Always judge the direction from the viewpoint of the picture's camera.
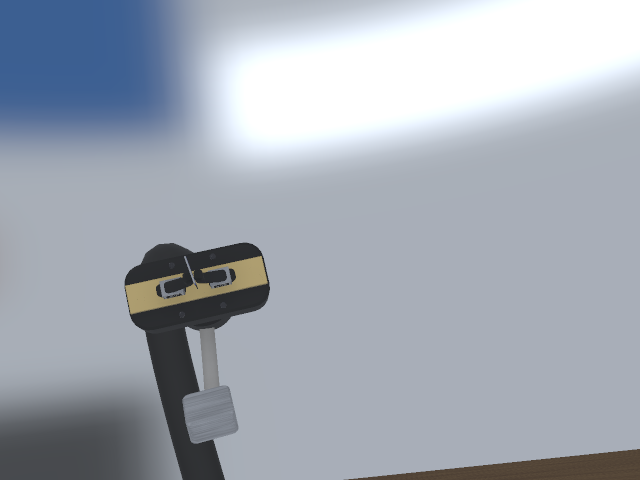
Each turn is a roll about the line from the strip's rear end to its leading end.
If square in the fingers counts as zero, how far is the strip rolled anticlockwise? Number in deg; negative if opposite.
8
